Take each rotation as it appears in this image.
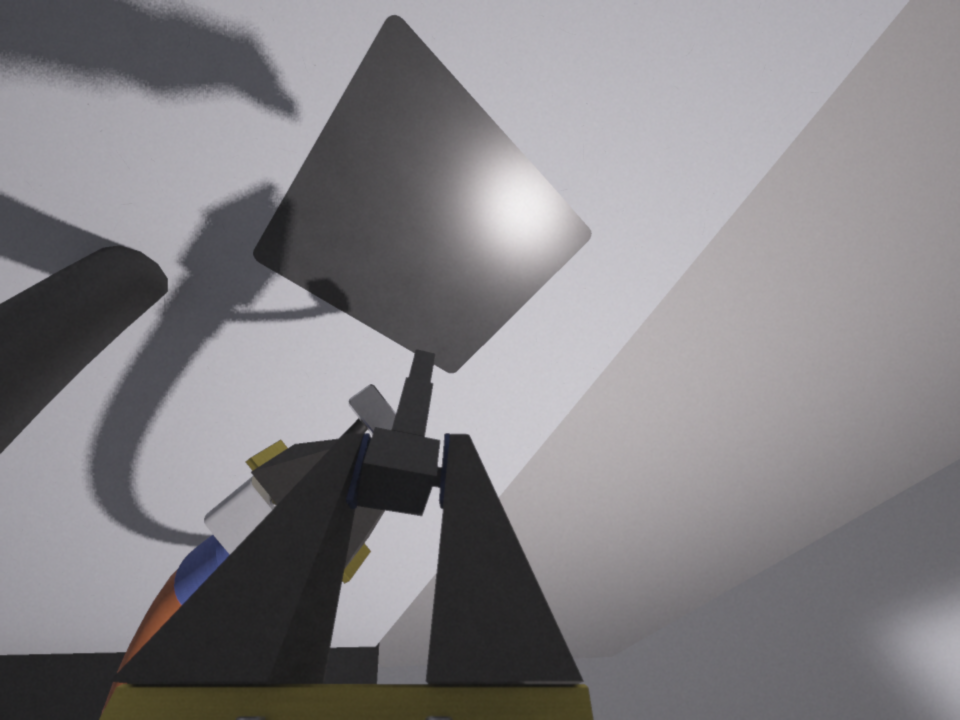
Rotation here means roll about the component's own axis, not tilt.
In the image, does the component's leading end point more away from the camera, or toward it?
Away
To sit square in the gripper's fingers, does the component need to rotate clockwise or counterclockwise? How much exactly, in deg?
16 degrees counterclockwise
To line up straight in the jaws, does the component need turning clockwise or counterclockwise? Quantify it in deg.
16 degrees counterclockwise
